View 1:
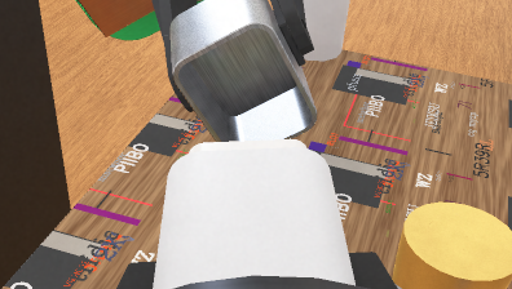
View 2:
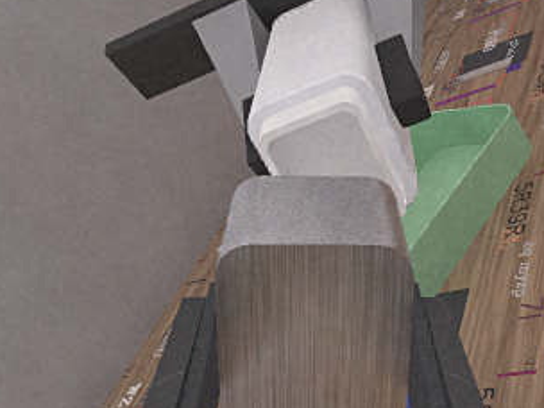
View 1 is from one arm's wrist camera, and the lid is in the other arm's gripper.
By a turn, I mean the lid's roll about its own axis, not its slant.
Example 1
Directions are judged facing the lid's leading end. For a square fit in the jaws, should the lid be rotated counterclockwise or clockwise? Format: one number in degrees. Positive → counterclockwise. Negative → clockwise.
0
